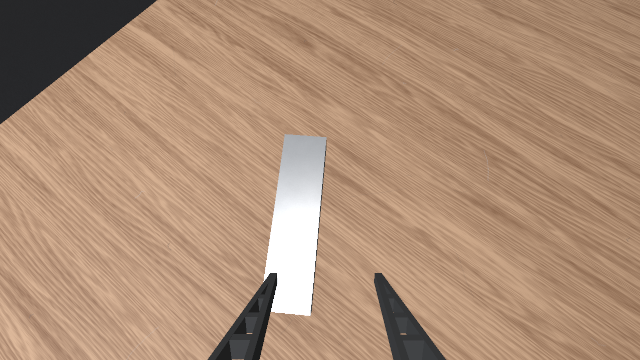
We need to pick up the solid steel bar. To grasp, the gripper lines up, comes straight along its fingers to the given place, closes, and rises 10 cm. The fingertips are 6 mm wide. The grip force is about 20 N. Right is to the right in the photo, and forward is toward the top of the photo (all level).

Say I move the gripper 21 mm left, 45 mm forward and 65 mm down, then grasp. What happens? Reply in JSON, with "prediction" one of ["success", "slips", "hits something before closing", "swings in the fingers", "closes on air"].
{"prediction": "success"}
